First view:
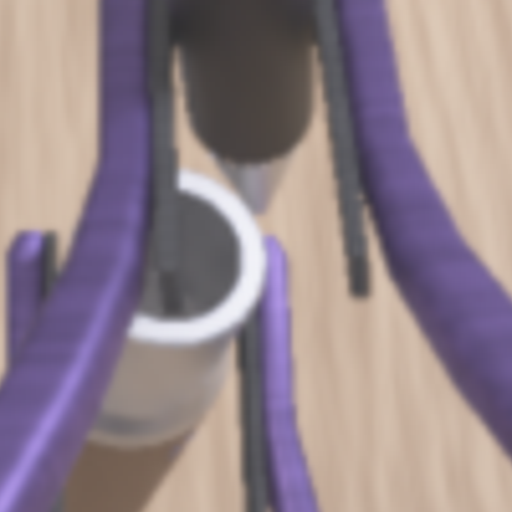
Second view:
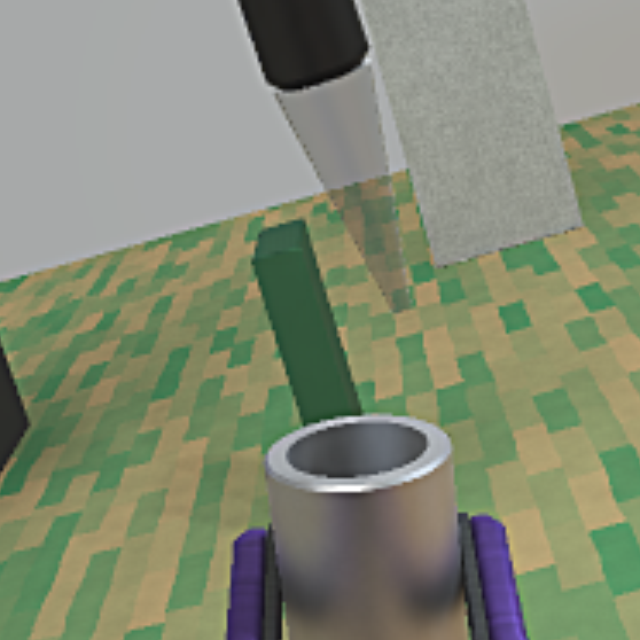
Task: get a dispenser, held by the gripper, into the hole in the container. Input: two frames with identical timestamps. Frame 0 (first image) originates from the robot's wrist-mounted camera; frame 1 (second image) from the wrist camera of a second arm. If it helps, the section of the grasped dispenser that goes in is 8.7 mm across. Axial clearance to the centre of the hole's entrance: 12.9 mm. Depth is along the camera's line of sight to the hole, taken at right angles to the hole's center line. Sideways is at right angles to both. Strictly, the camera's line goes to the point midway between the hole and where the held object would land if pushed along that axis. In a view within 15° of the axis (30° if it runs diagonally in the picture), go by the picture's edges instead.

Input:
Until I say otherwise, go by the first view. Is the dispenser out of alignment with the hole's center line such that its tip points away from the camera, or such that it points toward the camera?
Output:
away

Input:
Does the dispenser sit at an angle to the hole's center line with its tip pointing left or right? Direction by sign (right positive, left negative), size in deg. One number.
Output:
10

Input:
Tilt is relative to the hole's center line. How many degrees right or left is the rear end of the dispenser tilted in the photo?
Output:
10° left.
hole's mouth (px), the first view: [169, 254]
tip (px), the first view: [258, 206]
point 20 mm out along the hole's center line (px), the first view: [209, 167]
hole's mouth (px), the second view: [357, 448]
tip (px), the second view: [401, 309]
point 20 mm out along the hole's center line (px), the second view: [334, 235]
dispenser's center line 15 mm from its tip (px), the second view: [347, 150]
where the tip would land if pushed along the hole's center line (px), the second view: [414, 445]
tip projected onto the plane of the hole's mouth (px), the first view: [230, 259]

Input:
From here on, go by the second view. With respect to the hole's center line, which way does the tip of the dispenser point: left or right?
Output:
right

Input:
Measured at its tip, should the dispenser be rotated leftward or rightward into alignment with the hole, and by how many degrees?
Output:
Leftward, 13°
